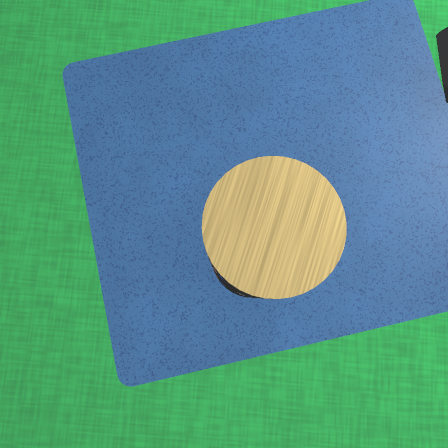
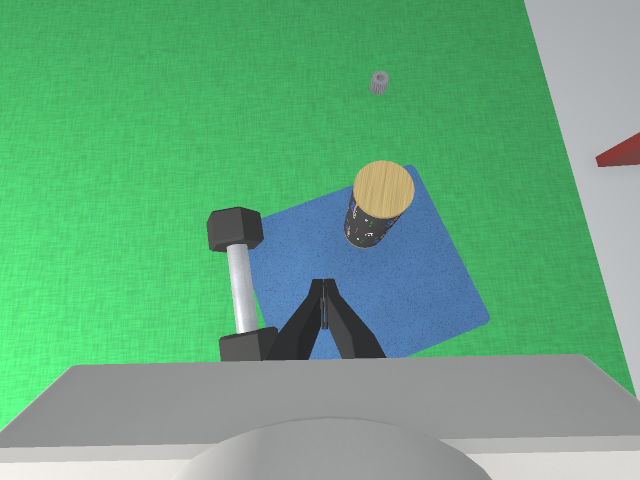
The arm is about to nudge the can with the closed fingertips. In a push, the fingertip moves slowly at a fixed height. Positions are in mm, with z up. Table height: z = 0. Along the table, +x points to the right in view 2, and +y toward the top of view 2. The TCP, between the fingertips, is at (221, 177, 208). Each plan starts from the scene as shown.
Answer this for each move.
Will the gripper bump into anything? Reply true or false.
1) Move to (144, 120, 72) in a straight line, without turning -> false
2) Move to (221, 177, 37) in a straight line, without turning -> false
